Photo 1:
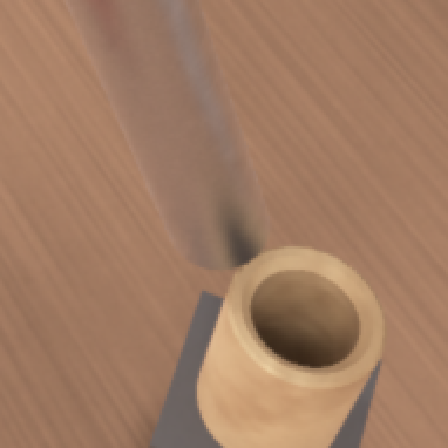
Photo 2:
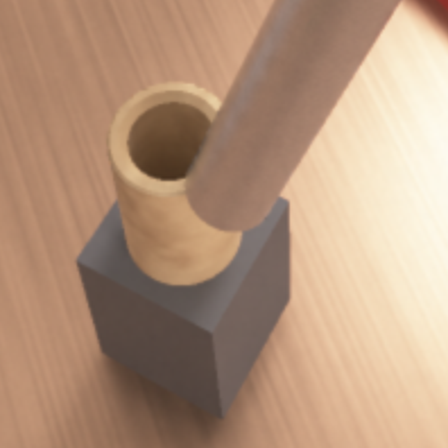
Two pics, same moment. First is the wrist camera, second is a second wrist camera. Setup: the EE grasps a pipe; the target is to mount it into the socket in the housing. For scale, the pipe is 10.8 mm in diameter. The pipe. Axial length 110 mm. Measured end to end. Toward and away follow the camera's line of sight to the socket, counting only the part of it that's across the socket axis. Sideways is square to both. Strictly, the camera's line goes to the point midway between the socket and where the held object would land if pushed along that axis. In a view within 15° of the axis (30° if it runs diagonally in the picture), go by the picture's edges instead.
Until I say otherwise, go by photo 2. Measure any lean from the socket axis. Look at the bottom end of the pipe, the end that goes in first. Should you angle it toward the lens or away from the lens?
toward
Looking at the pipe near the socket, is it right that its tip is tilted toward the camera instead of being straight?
No
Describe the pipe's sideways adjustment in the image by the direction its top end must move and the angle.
Left, 16.4°
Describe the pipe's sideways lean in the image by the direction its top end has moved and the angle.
Right, 16.4°
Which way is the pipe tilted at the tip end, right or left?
Left
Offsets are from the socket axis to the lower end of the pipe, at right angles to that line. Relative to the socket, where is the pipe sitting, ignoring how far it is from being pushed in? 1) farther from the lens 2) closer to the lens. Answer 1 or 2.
2
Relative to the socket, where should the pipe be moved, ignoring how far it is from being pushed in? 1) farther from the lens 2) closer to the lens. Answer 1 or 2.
1
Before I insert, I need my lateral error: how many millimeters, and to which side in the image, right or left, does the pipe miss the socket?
6.3 mm, right
